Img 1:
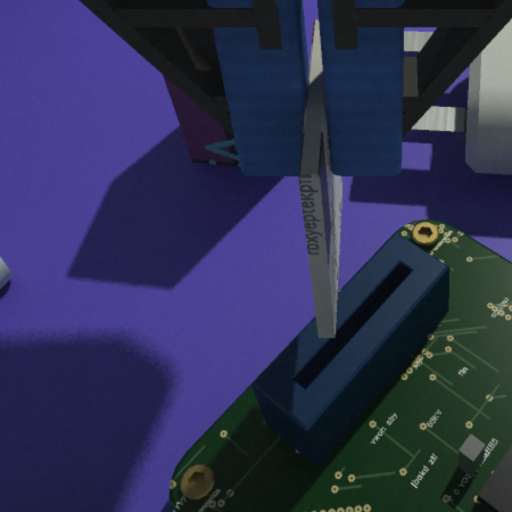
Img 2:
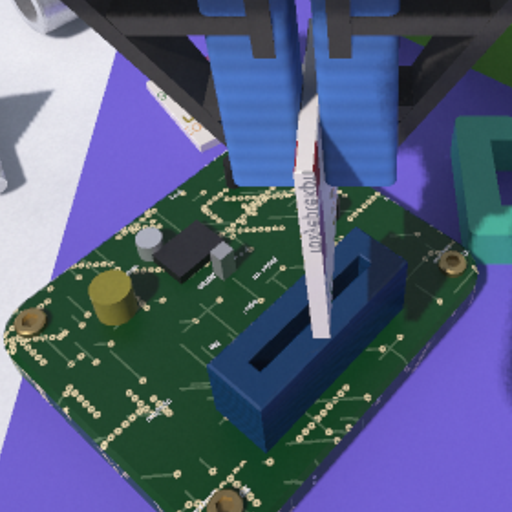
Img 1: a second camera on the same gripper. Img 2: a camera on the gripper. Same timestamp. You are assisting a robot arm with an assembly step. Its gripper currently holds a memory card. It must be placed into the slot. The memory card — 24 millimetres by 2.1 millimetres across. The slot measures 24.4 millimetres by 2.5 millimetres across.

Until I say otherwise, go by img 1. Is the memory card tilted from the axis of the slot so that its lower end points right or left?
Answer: left

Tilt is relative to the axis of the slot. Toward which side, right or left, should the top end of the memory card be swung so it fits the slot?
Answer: left

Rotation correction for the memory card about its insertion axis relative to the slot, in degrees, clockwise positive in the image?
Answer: +39

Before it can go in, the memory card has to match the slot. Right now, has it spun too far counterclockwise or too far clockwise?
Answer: counterclockwise

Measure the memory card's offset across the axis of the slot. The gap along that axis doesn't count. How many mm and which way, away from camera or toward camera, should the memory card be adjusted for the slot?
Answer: 1.8 mm toward the camera.

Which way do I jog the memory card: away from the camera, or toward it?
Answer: toward

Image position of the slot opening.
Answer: (355, 321)

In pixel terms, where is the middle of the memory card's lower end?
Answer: (331, 258)

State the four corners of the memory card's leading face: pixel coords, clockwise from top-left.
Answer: (328, 189), (342, 189), (335, 338), (318, 338)

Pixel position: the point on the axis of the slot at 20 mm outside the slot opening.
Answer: (343, 245)

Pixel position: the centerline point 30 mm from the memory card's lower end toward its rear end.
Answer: (317, 103)

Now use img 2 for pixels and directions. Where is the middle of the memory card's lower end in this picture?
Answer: (326, 259)

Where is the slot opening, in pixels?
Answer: (312, 309)

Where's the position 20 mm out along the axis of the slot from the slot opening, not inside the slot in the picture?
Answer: (309, 226)

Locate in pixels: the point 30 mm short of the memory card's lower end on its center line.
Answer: (312, 101)

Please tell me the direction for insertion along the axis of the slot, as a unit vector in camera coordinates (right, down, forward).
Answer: [-0.04, 0.70, 0.71]

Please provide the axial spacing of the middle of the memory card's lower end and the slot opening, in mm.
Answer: 14.8 mm

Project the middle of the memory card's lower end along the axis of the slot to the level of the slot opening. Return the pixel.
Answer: (326, 318)

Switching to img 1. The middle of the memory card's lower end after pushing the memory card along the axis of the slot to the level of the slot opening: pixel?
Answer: (340, 313)
